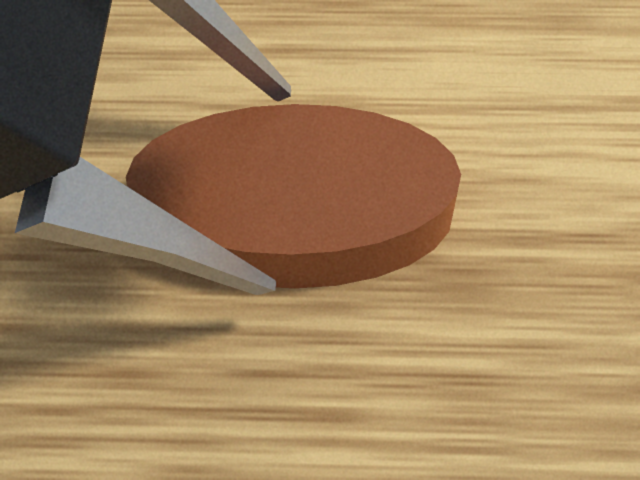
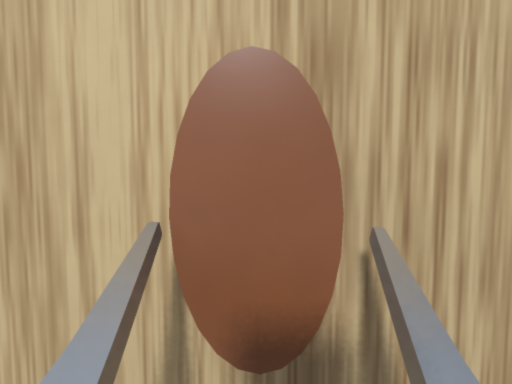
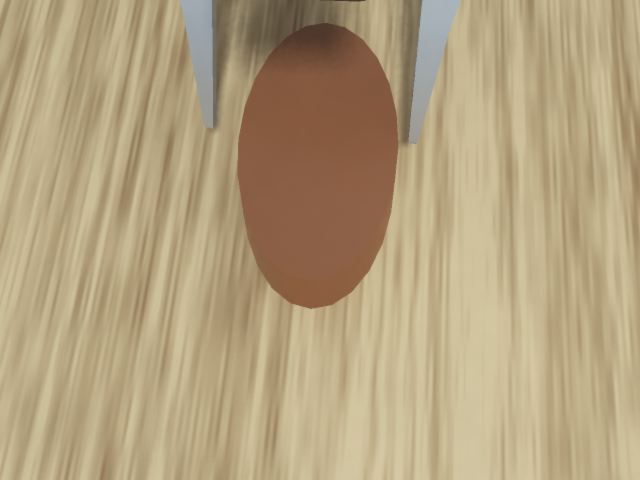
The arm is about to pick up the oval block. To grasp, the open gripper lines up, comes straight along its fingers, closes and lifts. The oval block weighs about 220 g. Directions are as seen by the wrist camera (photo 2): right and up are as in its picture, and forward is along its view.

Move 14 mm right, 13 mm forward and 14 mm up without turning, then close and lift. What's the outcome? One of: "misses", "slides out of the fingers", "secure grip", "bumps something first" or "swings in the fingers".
bumps something first

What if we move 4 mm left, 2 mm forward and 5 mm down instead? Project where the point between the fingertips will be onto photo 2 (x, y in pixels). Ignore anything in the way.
(256, 241)
